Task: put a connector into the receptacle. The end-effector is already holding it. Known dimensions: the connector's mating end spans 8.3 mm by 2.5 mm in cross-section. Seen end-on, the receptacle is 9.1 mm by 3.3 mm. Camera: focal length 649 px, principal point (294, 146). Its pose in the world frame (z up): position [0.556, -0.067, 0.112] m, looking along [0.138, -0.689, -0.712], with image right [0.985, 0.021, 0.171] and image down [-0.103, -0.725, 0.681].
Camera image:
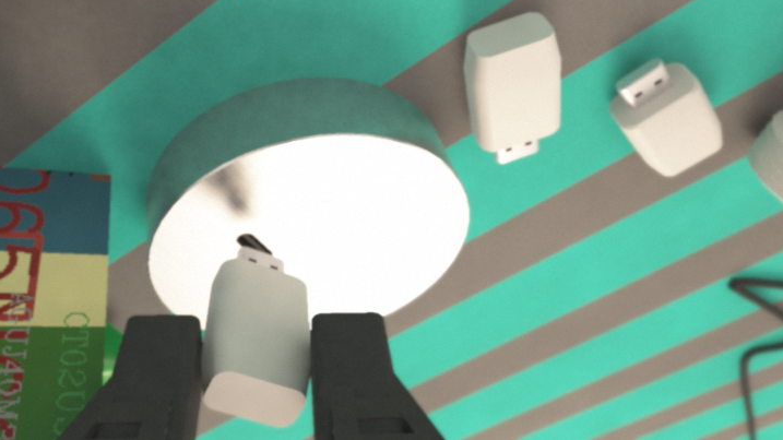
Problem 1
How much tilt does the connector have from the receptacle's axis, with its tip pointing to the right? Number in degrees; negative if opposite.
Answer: 7
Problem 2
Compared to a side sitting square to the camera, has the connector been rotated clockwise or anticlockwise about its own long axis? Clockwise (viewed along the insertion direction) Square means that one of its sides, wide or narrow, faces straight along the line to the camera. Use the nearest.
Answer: clockwise
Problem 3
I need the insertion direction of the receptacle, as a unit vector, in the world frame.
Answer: [0.00, 0.00, -1.00]
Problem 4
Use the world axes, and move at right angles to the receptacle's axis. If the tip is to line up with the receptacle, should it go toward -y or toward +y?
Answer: -y
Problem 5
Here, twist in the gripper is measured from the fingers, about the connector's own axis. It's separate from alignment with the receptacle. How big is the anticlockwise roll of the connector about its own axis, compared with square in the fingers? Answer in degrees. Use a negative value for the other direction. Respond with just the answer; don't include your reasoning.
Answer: -24
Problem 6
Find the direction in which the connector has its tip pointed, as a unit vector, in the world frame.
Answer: [0.15, -0.26, -0.95]
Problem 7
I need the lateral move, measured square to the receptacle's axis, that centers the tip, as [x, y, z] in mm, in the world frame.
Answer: [-0.5, -2.2, 0.0]
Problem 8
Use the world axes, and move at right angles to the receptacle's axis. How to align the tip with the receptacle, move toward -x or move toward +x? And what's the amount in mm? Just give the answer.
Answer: -x, 0.5 mm
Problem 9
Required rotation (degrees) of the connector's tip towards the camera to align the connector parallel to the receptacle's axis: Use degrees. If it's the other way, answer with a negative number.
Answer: 16
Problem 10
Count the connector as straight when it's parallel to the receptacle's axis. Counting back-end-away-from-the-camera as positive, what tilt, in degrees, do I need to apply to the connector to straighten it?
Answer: 16 degrees
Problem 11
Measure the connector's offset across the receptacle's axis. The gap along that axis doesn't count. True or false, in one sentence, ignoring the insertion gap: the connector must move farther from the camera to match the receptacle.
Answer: True, it must move farther from the camera.
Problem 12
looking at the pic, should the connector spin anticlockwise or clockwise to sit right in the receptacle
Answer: clockwise
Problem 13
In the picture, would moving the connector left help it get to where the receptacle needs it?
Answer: Yes
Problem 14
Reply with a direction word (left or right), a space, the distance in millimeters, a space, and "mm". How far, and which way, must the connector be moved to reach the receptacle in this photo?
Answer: left 0.7 mm
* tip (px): (260, 257)
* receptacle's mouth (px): (254, 247)
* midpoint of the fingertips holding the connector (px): (256, 342)
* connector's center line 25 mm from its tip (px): (255, 378)
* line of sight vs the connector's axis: 38°
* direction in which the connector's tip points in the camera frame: [-0.02, -0.48, 0.88]
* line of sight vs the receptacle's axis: 53°
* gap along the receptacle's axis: 3.9 mm
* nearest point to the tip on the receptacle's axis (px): (257, 265)
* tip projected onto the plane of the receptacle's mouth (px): (257, 238)
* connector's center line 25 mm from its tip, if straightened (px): (285, 404)
